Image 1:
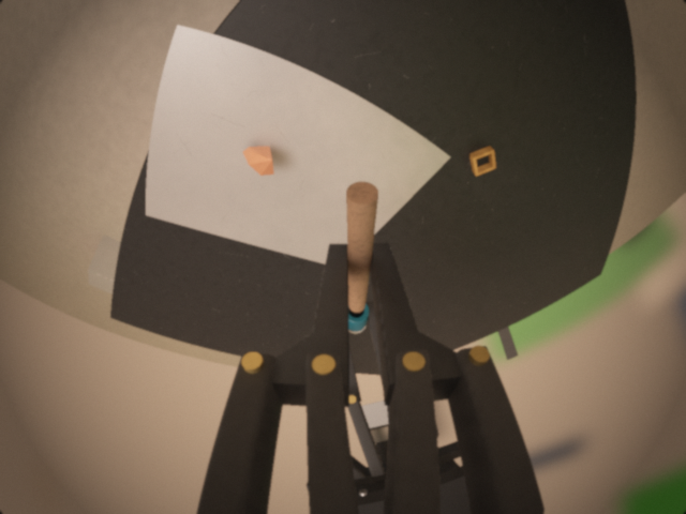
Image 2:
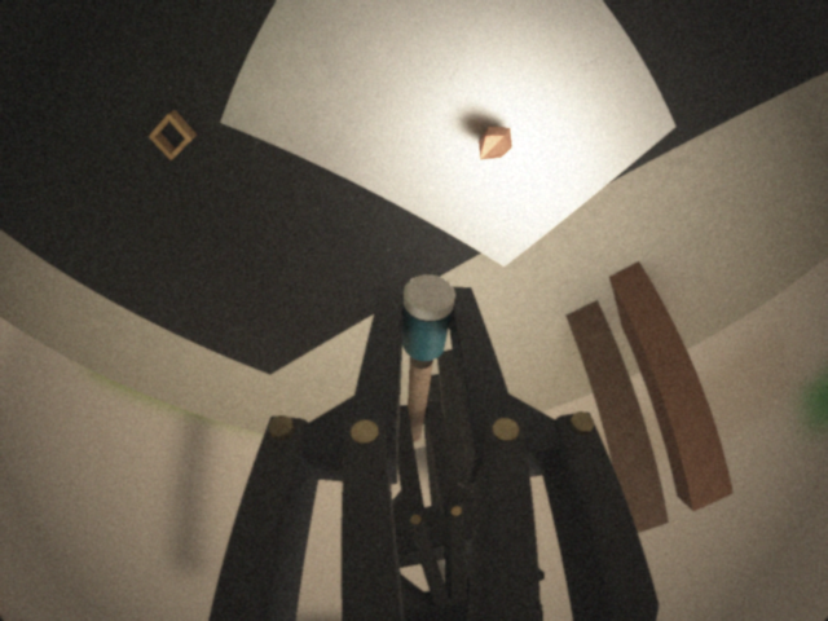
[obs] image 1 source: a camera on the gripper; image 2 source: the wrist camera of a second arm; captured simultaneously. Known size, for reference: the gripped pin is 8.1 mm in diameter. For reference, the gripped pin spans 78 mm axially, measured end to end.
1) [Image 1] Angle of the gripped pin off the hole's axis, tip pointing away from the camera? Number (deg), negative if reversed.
0
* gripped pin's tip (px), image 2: (421, 358)
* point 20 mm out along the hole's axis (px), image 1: (357, 296)
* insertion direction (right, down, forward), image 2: [0.05, -0.67, -0.75]
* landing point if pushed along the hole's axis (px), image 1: (356, 310)

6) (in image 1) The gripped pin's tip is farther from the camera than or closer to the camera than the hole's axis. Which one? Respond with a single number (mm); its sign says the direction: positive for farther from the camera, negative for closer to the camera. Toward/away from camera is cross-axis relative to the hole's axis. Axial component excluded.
0.0

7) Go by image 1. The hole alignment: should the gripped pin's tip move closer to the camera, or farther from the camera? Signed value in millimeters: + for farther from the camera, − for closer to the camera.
0.0
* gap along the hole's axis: 8.8 mm
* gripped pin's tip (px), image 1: (357, 304)
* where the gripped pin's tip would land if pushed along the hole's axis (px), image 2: (423, 343)
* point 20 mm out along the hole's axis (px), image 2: (419, 375)
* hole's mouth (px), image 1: (356, 310)
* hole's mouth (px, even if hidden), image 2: (423, 343)
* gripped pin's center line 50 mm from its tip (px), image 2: (415, 416)
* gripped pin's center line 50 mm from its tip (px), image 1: (359, 251)
